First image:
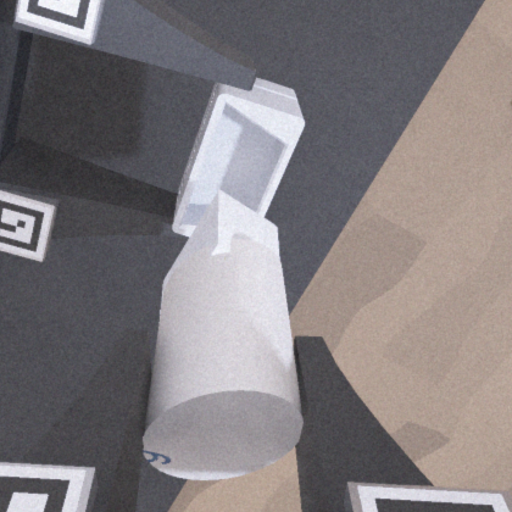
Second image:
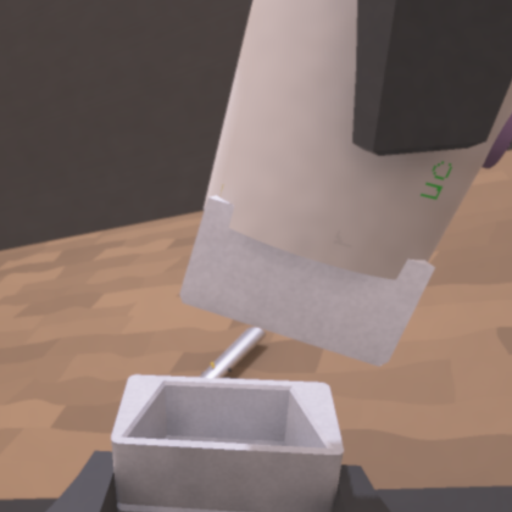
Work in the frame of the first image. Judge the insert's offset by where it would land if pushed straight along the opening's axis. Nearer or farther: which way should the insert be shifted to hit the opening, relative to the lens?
Nearer

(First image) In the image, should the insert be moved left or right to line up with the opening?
Right

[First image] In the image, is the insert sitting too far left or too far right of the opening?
Left

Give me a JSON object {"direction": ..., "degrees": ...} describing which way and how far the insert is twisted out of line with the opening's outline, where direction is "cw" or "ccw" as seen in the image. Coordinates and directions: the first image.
{"direction": "cw", "degrees": 5}

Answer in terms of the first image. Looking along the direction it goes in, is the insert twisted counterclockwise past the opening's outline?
No.

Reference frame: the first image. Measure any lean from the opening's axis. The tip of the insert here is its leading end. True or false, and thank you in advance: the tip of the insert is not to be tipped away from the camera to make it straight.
False

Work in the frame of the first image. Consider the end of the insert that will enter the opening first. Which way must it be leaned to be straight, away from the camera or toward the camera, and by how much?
Away from the camera, 17°

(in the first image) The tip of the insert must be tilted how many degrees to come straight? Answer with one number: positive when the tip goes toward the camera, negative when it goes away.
-17°
